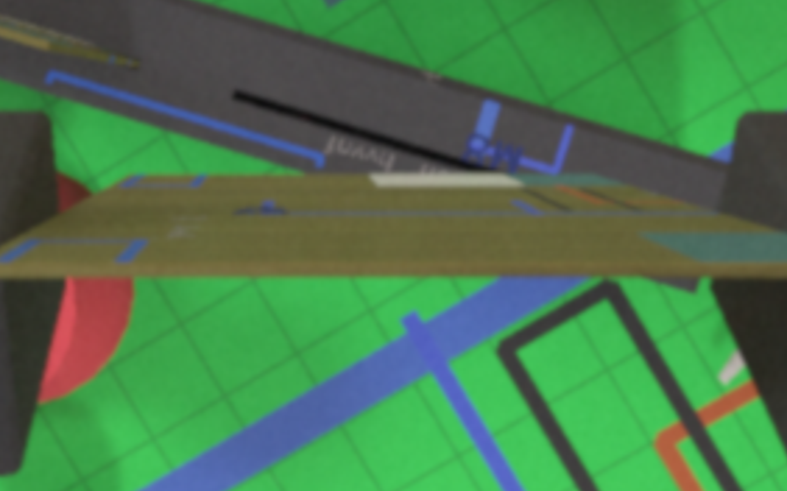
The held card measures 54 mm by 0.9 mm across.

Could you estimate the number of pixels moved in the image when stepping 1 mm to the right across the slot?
7.6

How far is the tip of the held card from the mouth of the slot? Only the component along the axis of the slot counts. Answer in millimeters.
Hard to tell from nearly end-on: about 13 to 33 mm. A look from the side would help.

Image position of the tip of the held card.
[360, 177]

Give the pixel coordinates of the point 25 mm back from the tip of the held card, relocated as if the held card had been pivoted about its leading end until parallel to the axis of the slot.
[356, 187]

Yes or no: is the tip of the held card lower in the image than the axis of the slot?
yes

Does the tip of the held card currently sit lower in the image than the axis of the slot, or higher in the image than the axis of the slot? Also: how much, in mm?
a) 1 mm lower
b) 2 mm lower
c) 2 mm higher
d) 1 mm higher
b

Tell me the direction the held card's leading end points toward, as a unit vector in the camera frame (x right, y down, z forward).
[0.00, -0.09, 1.00]

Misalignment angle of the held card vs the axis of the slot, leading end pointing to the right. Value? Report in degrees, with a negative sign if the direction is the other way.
-4

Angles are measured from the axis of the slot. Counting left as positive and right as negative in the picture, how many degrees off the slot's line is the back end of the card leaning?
-4°

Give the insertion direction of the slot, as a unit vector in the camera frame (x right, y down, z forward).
[0.06, -0.07, 1.00]

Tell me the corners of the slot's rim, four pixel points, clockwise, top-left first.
[239, 89], [623, 208], [620, 219], [236, 101]

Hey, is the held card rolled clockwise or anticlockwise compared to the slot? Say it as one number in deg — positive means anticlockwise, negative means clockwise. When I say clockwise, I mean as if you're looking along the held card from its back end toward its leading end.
17

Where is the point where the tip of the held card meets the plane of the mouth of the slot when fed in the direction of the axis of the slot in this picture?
[364, 170]

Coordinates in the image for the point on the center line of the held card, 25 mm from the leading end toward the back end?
[372, 193]

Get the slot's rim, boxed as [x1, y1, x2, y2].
[236, 89, 623, 219]

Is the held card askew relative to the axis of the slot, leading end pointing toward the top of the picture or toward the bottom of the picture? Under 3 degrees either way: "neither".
neither
